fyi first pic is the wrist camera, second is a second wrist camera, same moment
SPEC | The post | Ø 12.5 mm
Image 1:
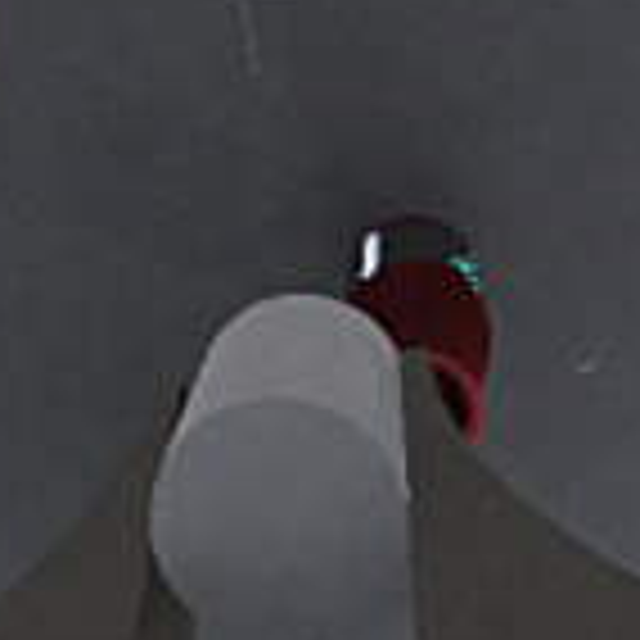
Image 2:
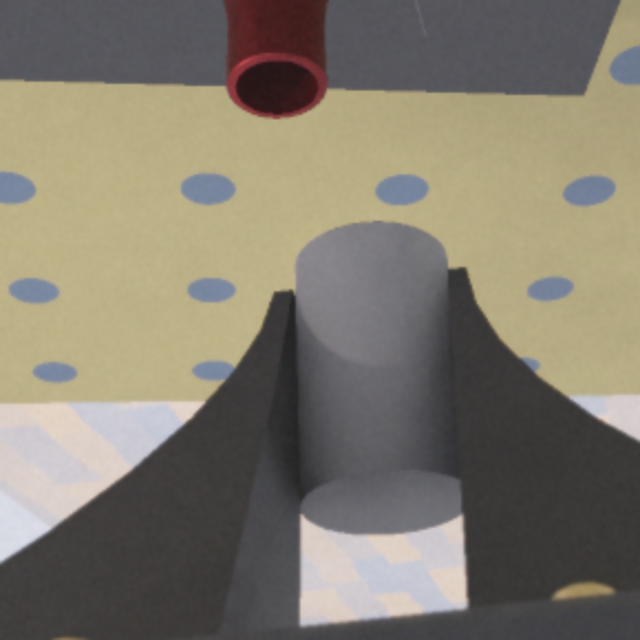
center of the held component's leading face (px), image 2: (371, 262)
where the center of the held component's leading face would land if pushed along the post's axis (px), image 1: (314, 332)
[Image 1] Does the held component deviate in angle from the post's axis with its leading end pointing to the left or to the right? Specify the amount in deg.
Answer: 0 degrees
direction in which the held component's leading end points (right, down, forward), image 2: [-0.06, -0.79, 0.60]
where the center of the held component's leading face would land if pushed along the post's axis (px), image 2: (362, 125)
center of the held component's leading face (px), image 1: (302, 395)
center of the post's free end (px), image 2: (277, 88)
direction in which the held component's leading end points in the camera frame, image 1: [0.06, -0.18, 0.98]
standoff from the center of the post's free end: 20.9 mm
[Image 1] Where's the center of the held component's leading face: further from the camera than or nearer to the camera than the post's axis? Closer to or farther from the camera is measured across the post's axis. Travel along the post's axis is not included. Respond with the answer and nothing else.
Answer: nearer
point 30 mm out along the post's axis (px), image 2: (279, 298)
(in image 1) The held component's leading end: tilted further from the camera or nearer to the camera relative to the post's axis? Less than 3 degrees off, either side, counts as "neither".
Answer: neither
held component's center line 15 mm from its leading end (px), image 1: (292, 453)
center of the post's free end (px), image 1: (418, 412)
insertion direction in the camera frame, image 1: [0.06, -0.18, 0.98]
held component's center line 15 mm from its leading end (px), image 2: (378, 377)
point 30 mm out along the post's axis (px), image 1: (423, 526)
